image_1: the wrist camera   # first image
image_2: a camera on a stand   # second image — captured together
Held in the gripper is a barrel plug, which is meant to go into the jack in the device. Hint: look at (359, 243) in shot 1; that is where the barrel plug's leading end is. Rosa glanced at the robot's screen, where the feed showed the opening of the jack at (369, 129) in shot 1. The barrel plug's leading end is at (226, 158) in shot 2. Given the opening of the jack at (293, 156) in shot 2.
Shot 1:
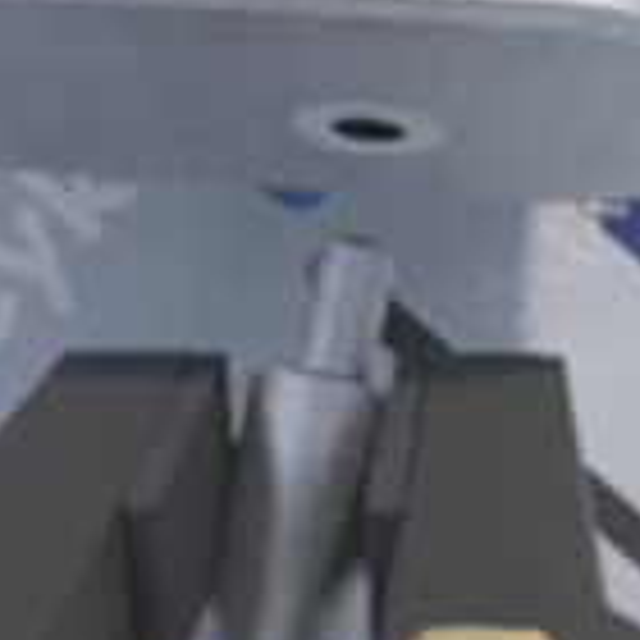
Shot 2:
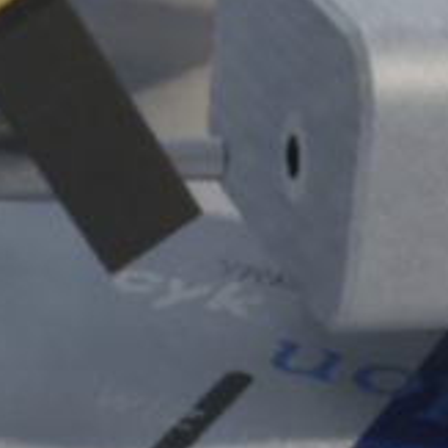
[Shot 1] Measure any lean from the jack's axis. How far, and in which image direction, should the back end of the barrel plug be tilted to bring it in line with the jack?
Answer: 7° to the right
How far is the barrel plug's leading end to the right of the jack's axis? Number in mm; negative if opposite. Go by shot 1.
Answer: 0.0
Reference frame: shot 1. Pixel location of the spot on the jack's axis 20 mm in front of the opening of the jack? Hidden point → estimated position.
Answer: (345, 397)
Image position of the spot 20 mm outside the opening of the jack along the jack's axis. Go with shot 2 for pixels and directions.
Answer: (138, 162)
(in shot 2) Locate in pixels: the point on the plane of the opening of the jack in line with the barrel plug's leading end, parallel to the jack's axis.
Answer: (293, 156)
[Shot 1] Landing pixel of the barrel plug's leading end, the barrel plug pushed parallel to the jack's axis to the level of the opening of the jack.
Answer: (369, 129)
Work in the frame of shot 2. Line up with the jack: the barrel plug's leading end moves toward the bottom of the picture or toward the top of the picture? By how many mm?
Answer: 0.0 mm
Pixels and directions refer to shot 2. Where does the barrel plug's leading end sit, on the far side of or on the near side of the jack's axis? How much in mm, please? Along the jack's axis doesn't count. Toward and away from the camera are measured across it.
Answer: 0.0 mm
